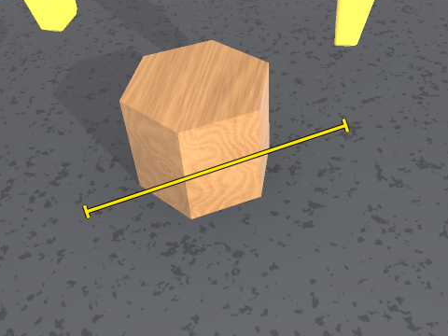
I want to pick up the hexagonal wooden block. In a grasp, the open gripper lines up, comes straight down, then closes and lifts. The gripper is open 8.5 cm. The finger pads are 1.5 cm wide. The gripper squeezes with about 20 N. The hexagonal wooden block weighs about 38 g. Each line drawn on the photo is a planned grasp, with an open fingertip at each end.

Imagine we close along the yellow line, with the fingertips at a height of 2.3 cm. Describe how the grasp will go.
It slips out as the fingers close.
